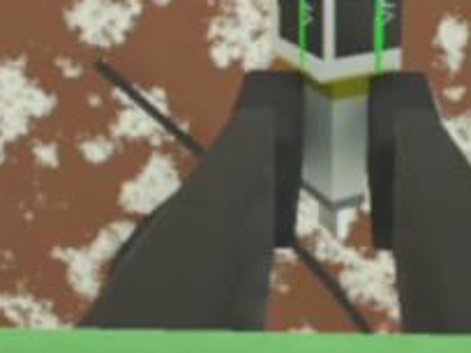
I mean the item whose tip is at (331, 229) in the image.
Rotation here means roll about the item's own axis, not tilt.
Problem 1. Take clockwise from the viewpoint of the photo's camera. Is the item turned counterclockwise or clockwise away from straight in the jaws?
counterclockwise

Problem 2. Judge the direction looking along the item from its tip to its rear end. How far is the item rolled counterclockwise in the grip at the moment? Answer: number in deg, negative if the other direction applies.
-32

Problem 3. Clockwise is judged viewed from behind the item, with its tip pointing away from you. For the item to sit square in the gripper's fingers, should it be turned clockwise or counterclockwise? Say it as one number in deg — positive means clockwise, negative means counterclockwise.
32
